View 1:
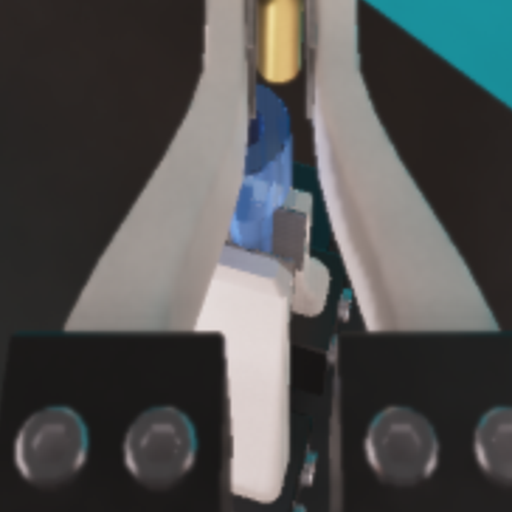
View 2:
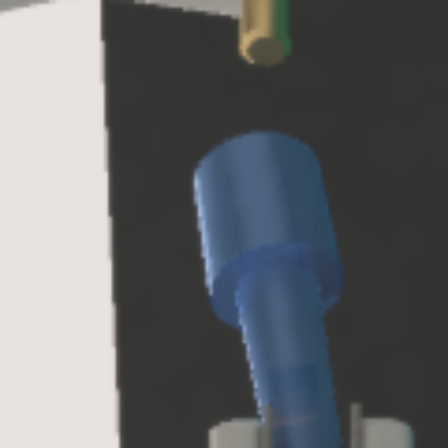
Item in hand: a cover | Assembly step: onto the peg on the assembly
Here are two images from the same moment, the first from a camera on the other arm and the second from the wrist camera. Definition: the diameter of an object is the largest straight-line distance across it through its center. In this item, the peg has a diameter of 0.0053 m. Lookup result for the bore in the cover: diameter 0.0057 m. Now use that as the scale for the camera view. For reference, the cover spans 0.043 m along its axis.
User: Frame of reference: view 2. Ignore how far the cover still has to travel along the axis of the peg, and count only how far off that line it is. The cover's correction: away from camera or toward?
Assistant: Toward the camera.
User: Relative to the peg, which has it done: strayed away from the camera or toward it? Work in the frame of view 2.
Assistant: away
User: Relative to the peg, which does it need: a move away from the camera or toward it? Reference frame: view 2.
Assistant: toward
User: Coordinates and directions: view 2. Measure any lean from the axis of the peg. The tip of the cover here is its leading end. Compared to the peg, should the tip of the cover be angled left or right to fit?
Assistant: Right.
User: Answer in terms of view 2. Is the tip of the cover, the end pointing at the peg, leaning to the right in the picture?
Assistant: No
